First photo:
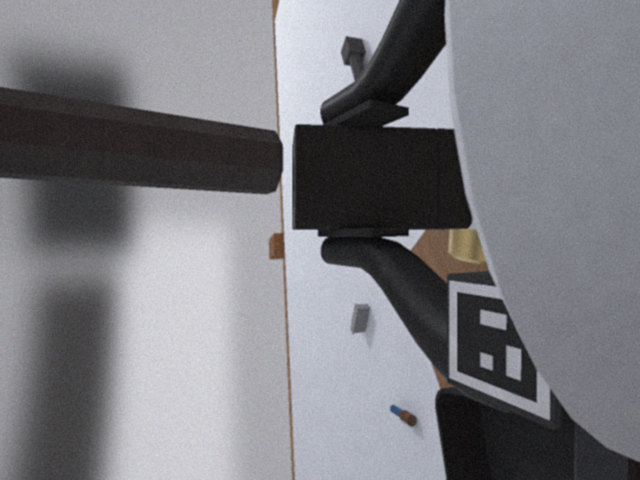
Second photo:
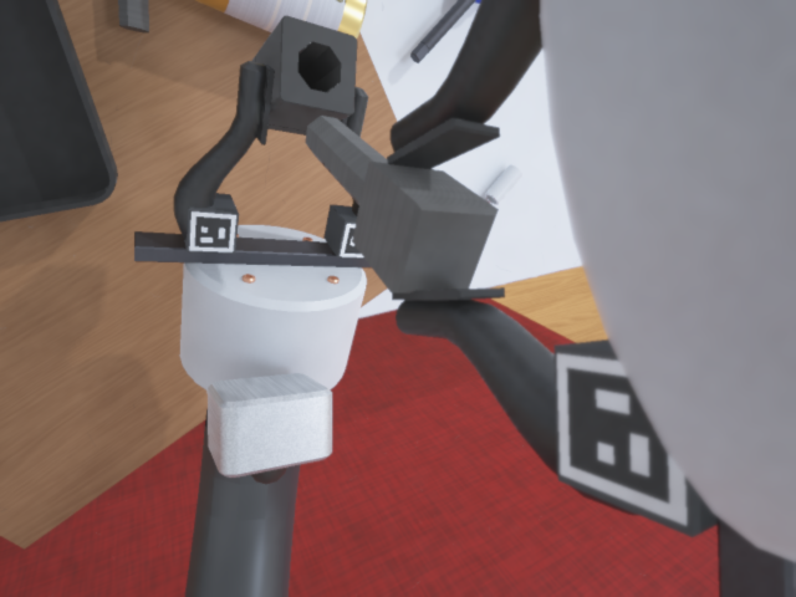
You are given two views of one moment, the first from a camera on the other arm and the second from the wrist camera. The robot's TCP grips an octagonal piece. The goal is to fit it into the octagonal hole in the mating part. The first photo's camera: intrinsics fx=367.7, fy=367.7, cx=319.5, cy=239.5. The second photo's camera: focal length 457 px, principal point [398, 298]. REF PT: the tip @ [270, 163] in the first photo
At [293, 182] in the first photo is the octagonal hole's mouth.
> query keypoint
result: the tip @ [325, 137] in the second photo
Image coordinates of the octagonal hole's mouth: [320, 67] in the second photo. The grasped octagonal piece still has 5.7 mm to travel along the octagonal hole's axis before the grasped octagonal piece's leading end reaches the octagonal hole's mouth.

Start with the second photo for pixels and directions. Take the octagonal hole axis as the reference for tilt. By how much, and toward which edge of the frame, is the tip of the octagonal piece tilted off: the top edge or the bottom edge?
24.5° toward the top edge
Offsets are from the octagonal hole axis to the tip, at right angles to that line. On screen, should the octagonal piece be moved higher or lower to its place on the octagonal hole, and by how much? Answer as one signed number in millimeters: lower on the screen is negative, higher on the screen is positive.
+23 mm
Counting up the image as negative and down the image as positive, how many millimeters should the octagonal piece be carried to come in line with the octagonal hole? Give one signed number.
-23 mm
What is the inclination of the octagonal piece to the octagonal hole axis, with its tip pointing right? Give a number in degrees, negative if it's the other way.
1.6
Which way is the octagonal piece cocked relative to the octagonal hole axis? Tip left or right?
Right
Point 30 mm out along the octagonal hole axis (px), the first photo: [183, 181]
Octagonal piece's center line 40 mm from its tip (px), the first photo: [42, 138]
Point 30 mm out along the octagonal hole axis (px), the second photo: [356, 36]
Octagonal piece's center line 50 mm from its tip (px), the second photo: [385, 194]
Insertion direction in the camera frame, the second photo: [-0.49, -0.15, 0.86]
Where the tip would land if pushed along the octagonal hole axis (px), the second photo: [319, 139]
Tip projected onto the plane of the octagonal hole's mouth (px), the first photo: [296, 164]
